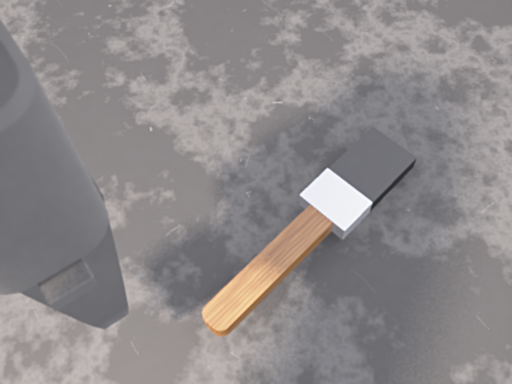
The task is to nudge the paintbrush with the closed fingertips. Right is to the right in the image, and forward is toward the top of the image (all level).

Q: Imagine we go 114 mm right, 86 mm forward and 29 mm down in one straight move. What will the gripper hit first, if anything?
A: Nothing
